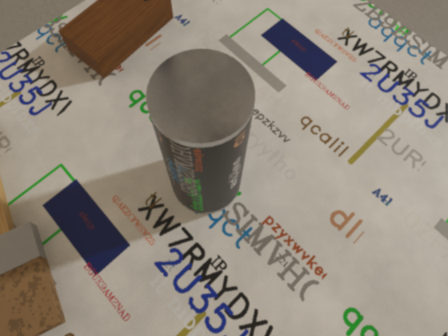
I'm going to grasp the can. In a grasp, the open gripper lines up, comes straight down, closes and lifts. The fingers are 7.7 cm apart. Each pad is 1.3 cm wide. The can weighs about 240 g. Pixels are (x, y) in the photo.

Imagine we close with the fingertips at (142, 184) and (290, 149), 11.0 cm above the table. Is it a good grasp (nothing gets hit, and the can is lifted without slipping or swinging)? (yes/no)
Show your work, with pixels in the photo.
Way in: clear.
The fingers overlap it by 2.4 cm from their tips.
They only catch its edge, so the first finger pushes it aside.
Answer: no
